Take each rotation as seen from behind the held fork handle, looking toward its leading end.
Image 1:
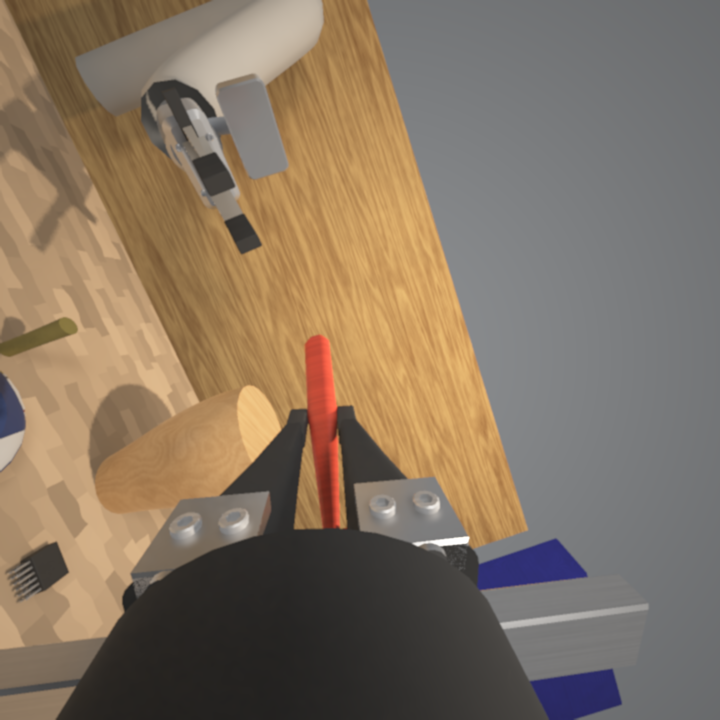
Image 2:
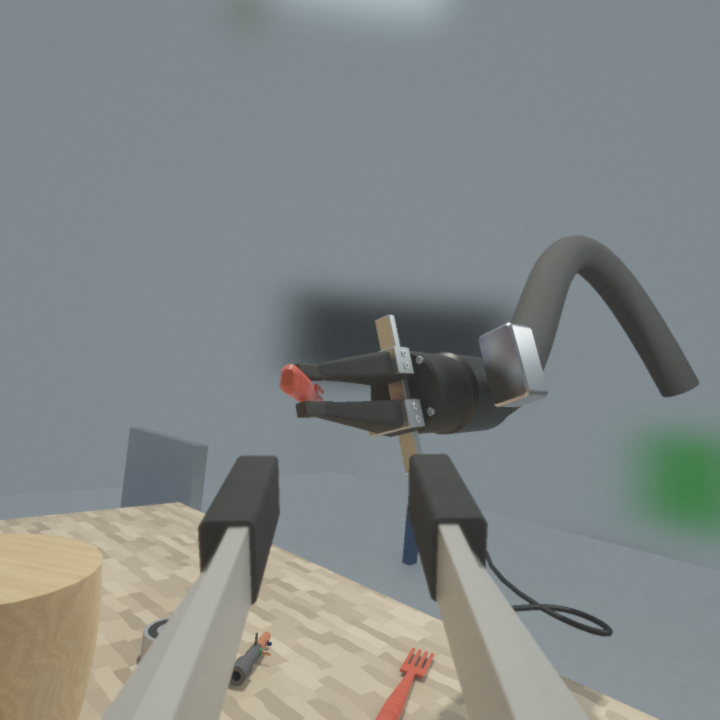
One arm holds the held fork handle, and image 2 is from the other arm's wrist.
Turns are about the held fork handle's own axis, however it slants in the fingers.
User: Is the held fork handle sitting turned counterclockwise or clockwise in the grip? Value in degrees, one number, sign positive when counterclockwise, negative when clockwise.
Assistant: 16

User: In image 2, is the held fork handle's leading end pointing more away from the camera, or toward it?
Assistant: toward

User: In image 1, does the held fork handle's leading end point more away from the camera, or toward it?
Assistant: away

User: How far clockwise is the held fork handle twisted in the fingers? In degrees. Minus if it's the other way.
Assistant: -16
